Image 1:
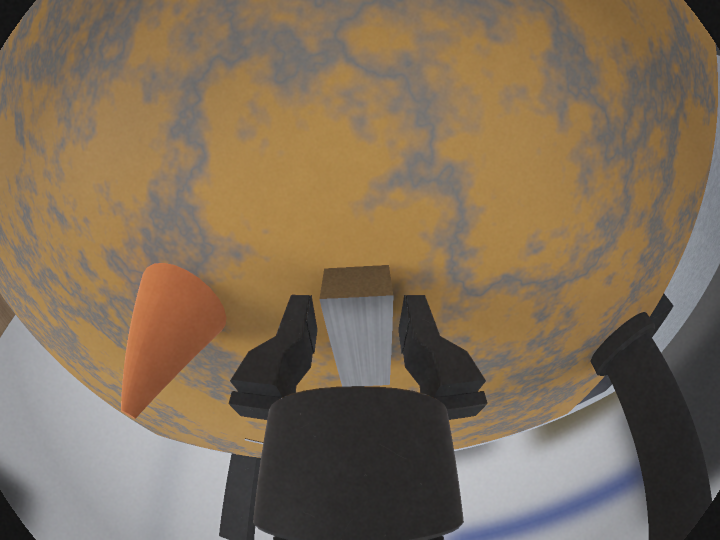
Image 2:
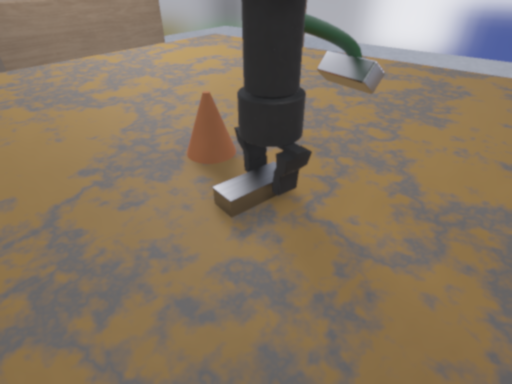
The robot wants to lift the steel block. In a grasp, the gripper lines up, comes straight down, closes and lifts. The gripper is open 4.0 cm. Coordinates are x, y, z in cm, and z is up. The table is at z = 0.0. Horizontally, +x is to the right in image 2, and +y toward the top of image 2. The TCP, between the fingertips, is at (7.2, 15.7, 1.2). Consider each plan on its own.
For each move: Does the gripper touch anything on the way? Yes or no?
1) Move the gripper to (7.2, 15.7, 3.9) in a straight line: No
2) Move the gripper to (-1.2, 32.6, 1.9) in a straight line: Yes
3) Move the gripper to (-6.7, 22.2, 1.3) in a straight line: Yes
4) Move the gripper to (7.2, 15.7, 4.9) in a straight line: No
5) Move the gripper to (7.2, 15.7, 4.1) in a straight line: No
